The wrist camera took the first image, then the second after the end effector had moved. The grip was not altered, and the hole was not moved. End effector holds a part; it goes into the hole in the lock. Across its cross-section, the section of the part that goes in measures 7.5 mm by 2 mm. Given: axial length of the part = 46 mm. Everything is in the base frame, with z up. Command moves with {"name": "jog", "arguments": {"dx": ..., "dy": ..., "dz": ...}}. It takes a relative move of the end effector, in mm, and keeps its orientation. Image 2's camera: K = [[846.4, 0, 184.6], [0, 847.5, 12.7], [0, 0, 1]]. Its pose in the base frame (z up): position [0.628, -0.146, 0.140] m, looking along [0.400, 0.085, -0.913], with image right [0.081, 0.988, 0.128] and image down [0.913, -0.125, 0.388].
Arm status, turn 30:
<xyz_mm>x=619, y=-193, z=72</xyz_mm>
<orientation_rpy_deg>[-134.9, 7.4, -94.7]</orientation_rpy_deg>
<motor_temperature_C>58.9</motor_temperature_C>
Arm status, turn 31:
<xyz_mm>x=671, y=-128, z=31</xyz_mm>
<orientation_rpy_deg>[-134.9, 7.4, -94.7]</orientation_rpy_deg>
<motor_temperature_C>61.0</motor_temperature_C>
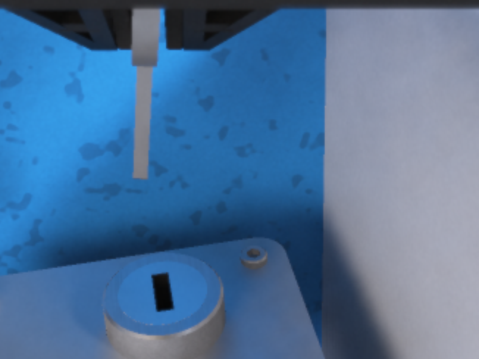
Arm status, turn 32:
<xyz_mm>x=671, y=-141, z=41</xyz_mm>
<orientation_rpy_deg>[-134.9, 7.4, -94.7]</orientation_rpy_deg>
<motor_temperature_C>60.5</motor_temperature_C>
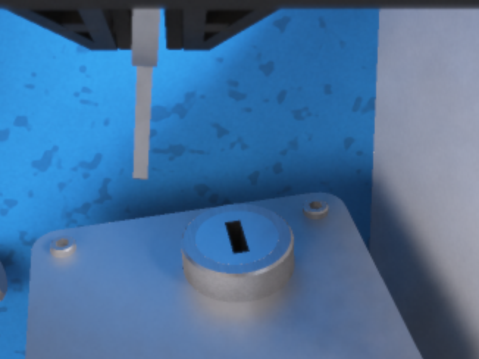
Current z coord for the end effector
41
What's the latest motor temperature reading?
60.5 C
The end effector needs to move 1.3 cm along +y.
{"name": "jog", "arguments": {"dx": 0, "dy": 13, "dz": 0}}
